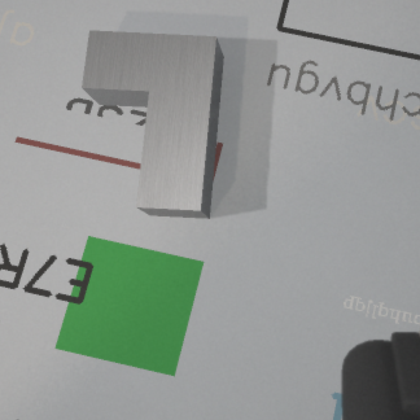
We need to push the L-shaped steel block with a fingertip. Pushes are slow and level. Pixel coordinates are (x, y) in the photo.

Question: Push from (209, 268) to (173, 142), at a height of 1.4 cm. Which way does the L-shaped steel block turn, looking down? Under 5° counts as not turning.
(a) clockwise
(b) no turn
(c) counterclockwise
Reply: b
